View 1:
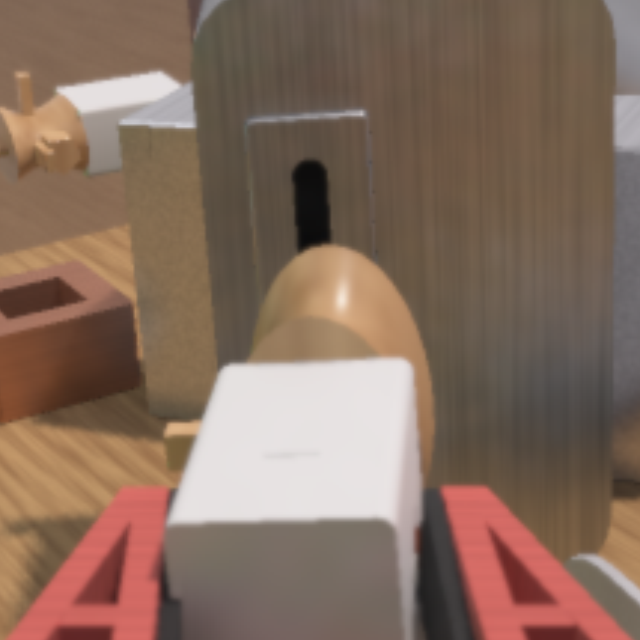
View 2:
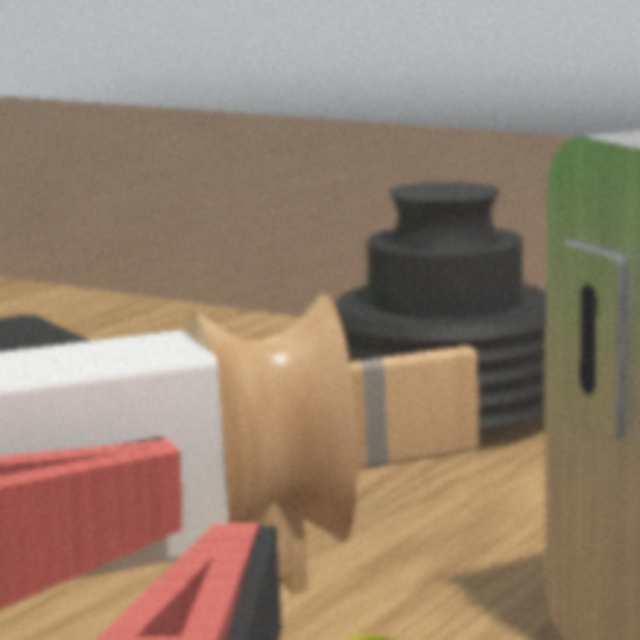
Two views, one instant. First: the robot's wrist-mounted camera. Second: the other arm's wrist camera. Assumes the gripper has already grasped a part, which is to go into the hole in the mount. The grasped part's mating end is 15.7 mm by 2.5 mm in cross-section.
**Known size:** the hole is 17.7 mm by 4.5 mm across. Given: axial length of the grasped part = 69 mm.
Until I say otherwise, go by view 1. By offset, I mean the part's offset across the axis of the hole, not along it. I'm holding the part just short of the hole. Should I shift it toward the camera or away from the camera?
I should shift it toward the camera.
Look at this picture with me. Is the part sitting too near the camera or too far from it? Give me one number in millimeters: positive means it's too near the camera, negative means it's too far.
-4.6 mm
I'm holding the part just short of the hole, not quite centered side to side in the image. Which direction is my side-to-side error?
Rightward.
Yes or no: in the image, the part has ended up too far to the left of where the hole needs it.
No
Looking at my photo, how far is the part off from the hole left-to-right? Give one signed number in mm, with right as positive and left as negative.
+4.4 mm
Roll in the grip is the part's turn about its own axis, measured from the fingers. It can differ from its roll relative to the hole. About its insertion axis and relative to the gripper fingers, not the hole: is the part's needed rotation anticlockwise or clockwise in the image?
clockwise
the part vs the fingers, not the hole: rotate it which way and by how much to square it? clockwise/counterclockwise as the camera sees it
clockwise, 6°
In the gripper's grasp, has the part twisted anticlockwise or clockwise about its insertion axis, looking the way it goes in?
Anticlockwise
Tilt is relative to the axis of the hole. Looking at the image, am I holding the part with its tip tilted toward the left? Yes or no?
No
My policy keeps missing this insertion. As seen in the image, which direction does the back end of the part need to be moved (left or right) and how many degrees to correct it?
Right, 6 degrees
